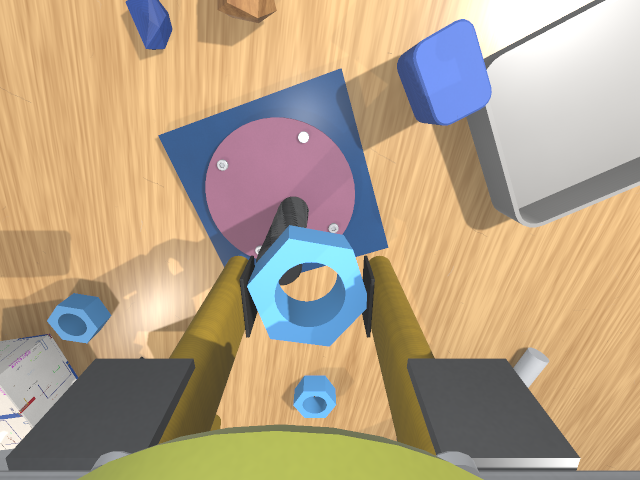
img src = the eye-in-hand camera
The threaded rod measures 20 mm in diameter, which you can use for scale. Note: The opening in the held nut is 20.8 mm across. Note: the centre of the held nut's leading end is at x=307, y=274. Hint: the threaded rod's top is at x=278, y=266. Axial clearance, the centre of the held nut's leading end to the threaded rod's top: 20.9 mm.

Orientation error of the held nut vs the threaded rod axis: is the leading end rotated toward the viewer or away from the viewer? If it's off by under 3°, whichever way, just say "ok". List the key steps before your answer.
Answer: If it were straight, the held nut would be seen about 29° from end-on
It's seen about 22° from end-on
Its back end leans 29 - 22 = 7° toward the viewer, so its leading end points away from the viewer
Answer: Away
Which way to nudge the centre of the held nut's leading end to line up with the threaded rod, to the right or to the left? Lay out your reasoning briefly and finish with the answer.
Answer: Leading end at x=307, y=274, threaded rod at x=278, y=266
Gap along the axis ≈ 20.9 mm
Pushed straight on, it lands at x=309, y=249
Its miss has a component of 27.3 px to the right
Scale that way ≈ 2.42 px/mm
Offset = 27.3 / 2.42 = 11.3 mm
Answer: Left
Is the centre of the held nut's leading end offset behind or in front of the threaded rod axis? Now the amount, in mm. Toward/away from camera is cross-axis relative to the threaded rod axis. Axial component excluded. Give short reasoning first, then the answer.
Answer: Leading end at x=307, y=274, threaded rod at x=278, y=266
Gap along the axis ≈ 20.9 mm
Pushed straight on, it lands at x=309, y=249
Its miss has a component of 22.8 px toward the viewer
Scale that way ≈ 2.16 px/mm
Offset = 22.8 / 2.16 = 10.6 mm
Answer: In front, 10.6 mm
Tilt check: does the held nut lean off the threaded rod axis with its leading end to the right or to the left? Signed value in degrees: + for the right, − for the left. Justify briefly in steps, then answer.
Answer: Leading end at x=307, y=274
10 mm back along its center line: x=309, y=285
If it were straight, that would be at x=306, y=289
The difference has a component of 2.1 px to the right
At about 3.16 px/mm, that's 2.1 / 3.16 = 0.7 mm
Its back end leans asin(0.7 / 10) = 4° that way, so its leading end points to the left
Answer: -4
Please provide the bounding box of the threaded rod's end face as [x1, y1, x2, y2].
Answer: [257, 247, 300, 285]
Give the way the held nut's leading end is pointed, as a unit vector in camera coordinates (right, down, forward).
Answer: [-0.09, -0.27, 0.96]
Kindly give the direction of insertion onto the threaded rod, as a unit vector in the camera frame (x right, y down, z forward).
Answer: [0.00, -0.39, 0.92]
